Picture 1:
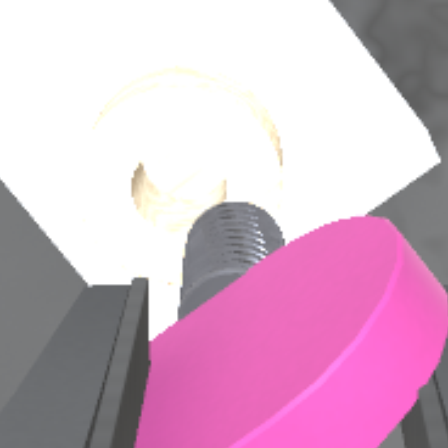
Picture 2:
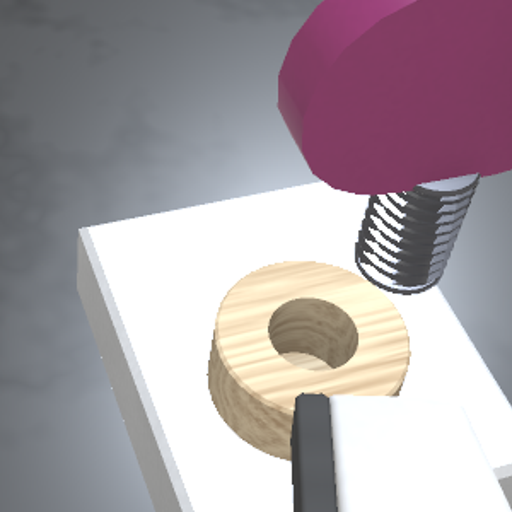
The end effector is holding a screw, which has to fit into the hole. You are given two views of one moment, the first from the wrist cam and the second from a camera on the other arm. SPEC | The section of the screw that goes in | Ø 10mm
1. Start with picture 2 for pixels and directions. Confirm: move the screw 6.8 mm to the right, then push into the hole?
No. That move goes the wrong way. Shift the screw 6.8 mm to the left. Then slide it straight in.
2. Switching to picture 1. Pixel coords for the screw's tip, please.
(235, 246)
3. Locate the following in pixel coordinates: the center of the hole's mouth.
(179, 189)
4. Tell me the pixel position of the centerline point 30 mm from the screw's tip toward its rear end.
(232, 419)
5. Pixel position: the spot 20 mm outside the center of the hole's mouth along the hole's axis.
(162, 266)
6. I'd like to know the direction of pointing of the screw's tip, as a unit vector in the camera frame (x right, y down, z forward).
[-0.02, -0.17, 0.99]
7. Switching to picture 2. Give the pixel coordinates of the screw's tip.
(397, 261)
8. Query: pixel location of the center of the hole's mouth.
(313, 333)
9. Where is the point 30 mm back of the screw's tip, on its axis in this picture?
(473, 44)
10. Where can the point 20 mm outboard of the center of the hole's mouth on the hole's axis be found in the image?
(342, 217)
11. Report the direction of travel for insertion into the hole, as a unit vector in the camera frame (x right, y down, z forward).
[-0.09, 0.71, 0.70]
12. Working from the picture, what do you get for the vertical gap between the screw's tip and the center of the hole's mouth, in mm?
15.7 mm
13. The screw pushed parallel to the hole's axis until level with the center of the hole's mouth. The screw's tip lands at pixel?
(369, 349)
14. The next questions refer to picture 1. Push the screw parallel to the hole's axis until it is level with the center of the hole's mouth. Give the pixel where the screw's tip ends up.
(239, 188)
